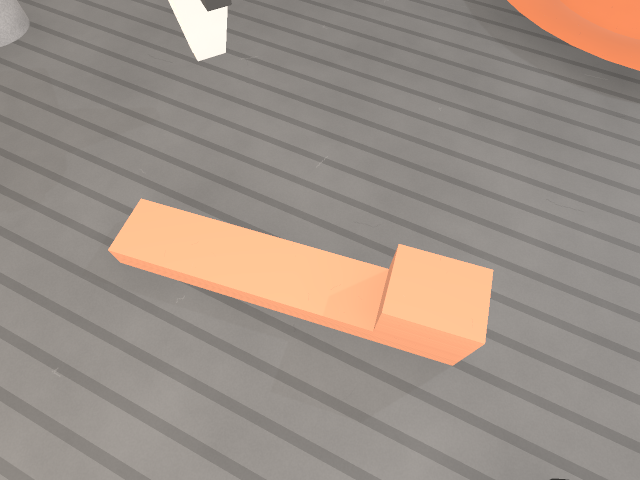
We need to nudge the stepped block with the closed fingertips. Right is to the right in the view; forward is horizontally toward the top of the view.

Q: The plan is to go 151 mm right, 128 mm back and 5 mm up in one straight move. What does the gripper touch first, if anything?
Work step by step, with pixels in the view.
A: Path of the gripper's tip: [208, 52] to [538, 252]
Height above the table: 36 mm to 41 mm
Nothing is in the way.
Answer: Nothing
